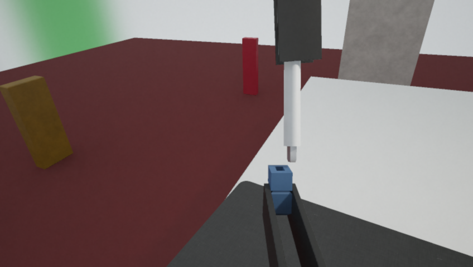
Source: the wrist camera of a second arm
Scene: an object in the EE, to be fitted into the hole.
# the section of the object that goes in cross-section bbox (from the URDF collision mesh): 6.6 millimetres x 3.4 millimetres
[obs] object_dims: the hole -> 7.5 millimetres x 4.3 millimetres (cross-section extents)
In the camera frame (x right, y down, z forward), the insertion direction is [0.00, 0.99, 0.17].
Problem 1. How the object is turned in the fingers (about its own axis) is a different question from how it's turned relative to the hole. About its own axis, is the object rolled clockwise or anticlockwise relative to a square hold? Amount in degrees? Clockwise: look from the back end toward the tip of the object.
Hard to tell from this view: somewhere between 17° clockwise and 20° anticlockwise. A closer look or another angle would help.
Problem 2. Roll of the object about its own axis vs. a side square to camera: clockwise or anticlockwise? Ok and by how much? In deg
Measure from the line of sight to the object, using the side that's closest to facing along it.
Unclear from this view: probably between 9° clockwise and 29° anticlockwise. A closer look or another angle would help.
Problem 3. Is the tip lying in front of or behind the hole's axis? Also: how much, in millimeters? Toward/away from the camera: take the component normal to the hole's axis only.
Behind, 3 mm
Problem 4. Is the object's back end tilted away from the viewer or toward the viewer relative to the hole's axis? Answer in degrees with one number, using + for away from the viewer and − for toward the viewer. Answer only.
11
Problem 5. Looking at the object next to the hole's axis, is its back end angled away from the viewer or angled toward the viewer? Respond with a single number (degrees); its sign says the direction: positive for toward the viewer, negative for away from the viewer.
-11
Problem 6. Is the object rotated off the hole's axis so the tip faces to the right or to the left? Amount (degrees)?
Right, 1°
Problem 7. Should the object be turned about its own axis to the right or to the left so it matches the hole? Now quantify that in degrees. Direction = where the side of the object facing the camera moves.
Can't tell exactly from this view: somewhere between 34° left and 4° right. A closer look or another angle would help.
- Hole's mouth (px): (279, 168)
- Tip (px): (291, 162)
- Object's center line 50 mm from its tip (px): (292, 69)
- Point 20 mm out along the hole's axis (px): (280, 131)
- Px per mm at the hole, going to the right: 1.9
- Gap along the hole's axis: 3 mm
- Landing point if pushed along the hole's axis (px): (291, 167)
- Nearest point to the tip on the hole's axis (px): (280, 162)
